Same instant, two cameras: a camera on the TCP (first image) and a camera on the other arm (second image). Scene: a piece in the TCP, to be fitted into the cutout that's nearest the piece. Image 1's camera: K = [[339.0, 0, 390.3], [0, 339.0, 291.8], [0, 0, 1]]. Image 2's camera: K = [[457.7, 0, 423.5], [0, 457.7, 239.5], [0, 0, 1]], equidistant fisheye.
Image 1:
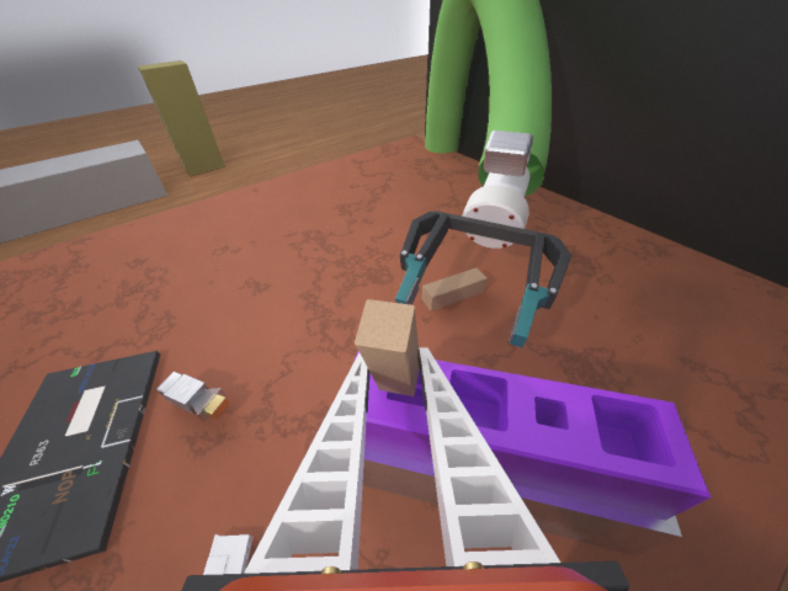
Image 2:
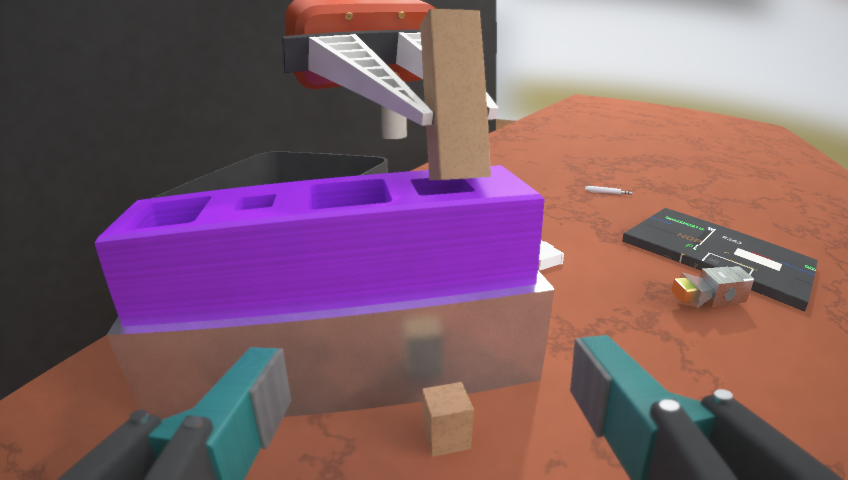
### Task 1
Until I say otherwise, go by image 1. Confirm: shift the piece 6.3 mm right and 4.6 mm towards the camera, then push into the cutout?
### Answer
No. Tilt the piece's upper end 4° right and 16° away from the camera, pivoting on its tip. Then make that move, and guide it straight in.

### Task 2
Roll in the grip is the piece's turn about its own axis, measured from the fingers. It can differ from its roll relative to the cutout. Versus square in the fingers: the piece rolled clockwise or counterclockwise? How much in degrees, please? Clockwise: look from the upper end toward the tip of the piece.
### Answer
clockwise, 13°
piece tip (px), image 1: (399, 375)
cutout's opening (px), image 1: (409, 384)
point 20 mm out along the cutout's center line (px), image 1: (410, 366)
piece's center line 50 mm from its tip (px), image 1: (390, 344)
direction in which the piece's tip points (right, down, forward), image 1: [0.11, 0.51, 0.85]
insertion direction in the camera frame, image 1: [0.03, 0.73, 0.69]
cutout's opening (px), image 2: (441, 185)
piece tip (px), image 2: (459, 178)
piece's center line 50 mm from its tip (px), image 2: (452, 66)
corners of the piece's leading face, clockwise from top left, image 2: (428, 179), (475, 177), (491, 177), (439, 179)
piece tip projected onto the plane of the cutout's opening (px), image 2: (459, 186)
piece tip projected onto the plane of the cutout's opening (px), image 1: (399, 378)

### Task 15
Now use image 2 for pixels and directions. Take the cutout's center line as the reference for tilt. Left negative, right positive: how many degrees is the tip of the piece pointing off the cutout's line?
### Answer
3°

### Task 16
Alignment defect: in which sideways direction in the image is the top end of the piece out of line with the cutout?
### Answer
Left

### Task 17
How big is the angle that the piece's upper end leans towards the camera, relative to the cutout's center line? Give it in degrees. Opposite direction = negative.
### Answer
-16

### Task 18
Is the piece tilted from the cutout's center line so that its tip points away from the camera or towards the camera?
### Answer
towards
